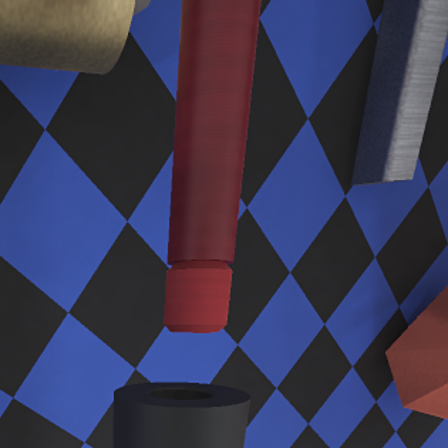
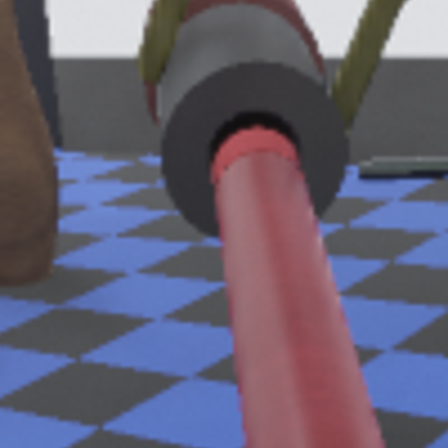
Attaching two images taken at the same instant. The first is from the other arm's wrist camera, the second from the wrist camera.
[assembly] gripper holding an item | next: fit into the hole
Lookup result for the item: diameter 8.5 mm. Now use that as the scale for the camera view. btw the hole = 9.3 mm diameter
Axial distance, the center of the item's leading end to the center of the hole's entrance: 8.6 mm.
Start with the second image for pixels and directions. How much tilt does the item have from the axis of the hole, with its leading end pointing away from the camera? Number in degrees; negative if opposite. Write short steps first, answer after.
If it were straight, the item would be seen about 17° from end-on
It's seen about 18° from end-on
Its rear end leans 18 - 17 = 1° away from the camera, so its leading end points toward the camera
Answer: -1

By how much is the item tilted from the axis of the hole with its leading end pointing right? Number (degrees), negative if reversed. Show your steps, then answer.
Leading end at (255, 167)
50 mm back along its center line: (302, 398)
If it were straight, that would be at (313, 383)
The difference has a component of 13.7 px left
At about 15.03 px/mm, that's 13.7 / 15.03 = 0.9 mm
Its rear end leans asin(0.9 / 50) = 1° that way, so its leading end points right
Answer: 1

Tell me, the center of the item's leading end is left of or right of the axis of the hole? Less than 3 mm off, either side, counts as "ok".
ok

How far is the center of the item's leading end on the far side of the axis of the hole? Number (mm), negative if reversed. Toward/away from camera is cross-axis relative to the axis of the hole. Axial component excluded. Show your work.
The second image: leading end at (255, 167), hole at (254, 156)
The first image: leading end at (194, 332), hole at (180, 393)
Let g be the gap along the axis, d the offset away from the second image's camera, and s the offset to the right in the second image
s ≈ -0.2 mm
In the second image it looks 1.1 mm out along the axis: 0.29 g + 0.96 d = 1.1
In the first image it looks 8.3 mm out along the axis: 0.98 g + 0.12 d - 0.13 s = 8.3
Solving: g = 8.6 mm, d = -1.5 mm
Answer: -1.5
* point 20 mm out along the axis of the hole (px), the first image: (191, 239)
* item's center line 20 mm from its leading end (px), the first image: (208, 157)
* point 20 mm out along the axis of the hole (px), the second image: (271, 218)
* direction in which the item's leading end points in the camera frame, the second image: [0.01, -0.49, 0.87]
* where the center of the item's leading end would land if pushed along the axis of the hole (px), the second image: (249, 144)
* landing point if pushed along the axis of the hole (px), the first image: (189, 394)
